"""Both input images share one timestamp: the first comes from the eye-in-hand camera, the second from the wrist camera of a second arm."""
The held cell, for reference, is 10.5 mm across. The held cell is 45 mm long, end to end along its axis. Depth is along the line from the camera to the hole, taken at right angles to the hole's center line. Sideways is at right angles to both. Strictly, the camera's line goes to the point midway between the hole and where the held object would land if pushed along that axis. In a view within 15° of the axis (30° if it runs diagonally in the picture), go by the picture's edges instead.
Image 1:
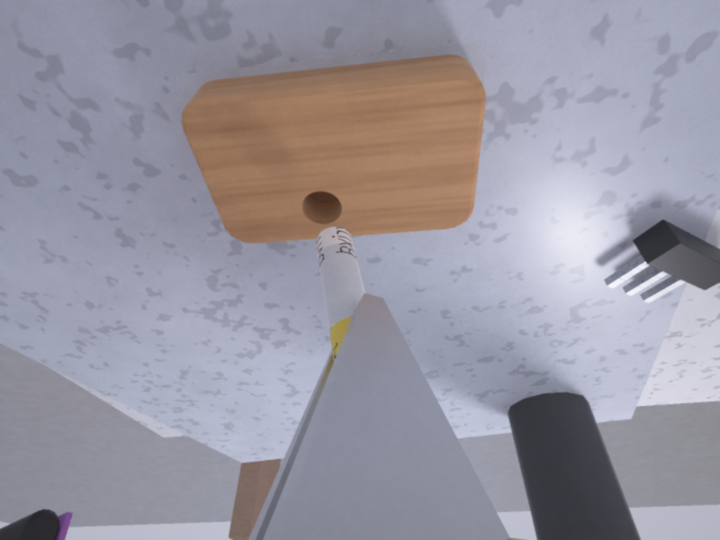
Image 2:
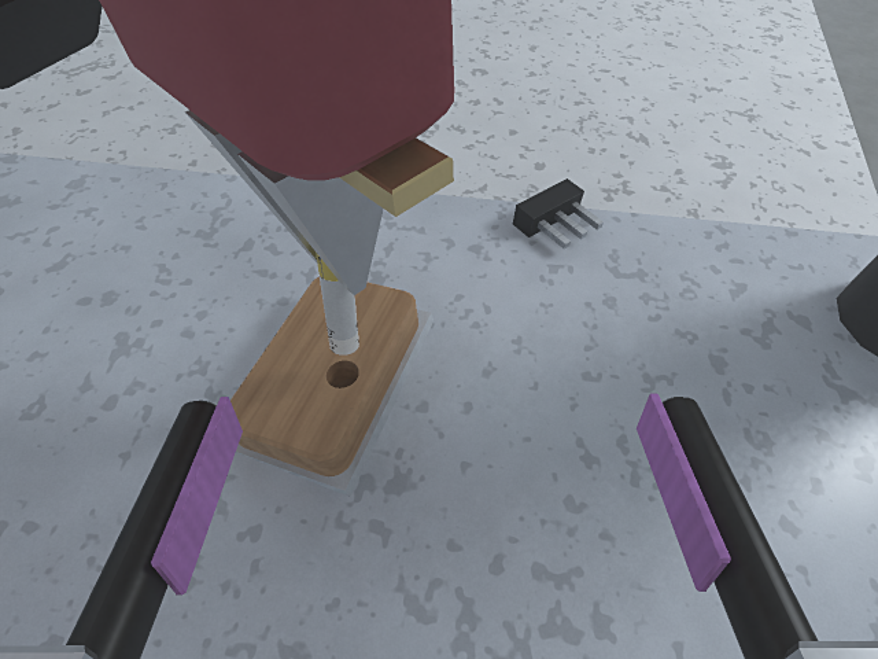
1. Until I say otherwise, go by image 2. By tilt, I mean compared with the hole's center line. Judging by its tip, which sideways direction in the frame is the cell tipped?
Left
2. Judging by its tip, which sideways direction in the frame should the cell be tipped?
Right
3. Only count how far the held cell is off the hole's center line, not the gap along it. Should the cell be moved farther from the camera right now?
No
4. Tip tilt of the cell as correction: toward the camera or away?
As correction, the tip should be tilted 6.1° away from the camera.
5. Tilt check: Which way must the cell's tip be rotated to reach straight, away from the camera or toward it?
The tip must be rotated 6.1° away from the camera.
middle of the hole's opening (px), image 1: (322, 208)
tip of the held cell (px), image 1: (333, 239)
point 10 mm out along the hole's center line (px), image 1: (319, 227)
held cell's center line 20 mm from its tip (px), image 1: (343, 290)
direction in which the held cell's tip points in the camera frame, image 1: [-0.17, -0.70, 0.69]
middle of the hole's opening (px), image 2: (342, 374)
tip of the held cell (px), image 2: (344, 345)
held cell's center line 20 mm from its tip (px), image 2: (339, 302)
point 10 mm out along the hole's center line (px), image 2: (336, 358)
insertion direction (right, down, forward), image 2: [0.06, 0.61, 0.79]
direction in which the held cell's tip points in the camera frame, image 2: [-0.04, 0.72, 0.69]
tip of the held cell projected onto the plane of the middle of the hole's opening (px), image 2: (351, 366)
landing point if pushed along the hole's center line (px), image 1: (336, 212)
